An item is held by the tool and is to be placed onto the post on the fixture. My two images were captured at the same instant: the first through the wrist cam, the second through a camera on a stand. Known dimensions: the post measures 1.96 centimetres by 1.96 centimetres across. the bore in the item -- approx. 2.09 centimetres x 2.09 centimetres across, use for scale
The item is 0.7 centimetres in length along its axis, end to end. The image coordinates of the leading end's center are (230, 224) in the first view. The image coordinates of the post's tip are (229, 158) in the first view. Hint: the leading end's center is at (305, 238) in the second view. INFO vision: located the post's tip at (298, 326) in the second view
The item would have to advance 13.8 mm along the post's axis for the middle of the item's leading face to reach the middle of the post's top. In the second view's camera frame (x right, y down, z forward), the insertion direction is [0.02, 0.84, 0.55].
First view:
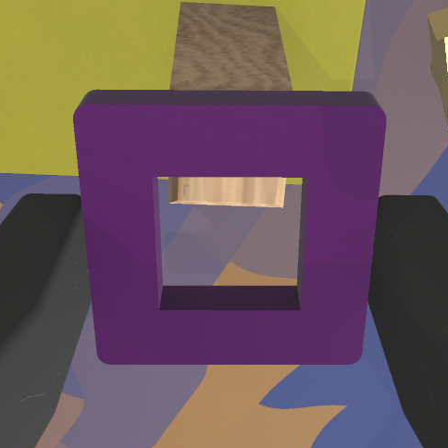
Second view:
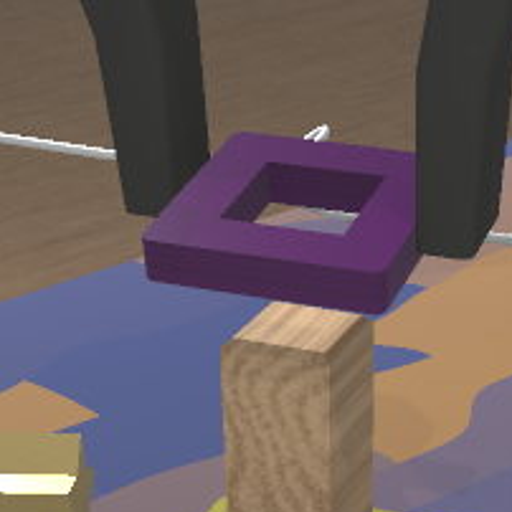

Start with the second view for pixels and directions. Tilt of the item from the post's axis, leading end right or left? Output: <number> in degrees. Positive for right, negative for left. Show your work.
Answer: Leading end at (305, 238)
10 mm back along its center line: (303, 182)
If it were straight, that would be at (305, 179)
The difference has a component of 1.9 px left
At about 6.23 px/mm, that's 1.9 / 6.23 = 0.3 mm
Its back end leans asin(0.3 / 10) = 2° that way, so its leading end points right
So: 2

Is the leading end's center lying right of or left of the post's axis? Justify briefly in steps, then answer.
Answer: Leading end at (305, 238), post at (298, 326)
Gap along the axis ≈ 13.8 mm
Pushed straight on, it lands at (306, 316)
Its miss has a component of 8.9 px right
Scale that way ≈ 5.97 px/mm
Offset = 8.9 / 5.97 = 1.5 mm
So: right

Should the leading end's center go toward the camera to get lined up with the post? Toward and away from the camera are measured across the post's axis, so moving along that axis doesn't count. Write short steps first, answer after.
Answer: The second view: leading end at (305, 238), post at (298, 326)
The first view: leading end at (230, 224), post at (229, 158)
Let g be the gap along the axis, d the offset away from the second view's camera, and s the offset to the right in the second view
s ≈ 1.5 mm
In the second view it looks 14.1 mm out along the axis: 0.92 g + 0.4 d = 14.1
In the first view it looks 9.8 mm out along the axis: 0.46 g + 0.84 d + 0.3 s = 9.8
Solving: g = 13.8 mm, d = 3.6 mm
So: yes

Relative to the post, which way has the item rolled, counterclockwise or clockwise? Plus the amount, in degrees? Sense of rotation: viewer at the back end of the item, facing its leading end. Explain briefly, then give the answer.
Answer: Across its leading end, its midline runs from (192, 223) to (424, 255)
Matched to the post, that would run from (195, 220) to (422, 258)
So it's rolled about 3° counterclockwise
So: counterclockwise, 3 degrees

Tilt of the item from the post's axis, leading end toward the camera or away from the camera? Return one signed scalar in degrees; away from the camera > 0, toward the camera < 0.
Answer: 7
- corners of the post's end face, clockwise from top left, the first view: (178, 108), (284, 113), (275, 203), (177, 200)
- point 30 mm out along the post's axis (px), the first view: (232, 265)
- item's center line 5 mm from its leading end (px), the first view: (230, 239)
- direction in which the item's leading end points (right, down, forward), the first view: [-0.01, -0.48, 0.88]
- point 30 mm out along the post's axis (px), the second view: (295, 148)
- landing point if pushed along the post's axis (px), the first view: (228, 180)
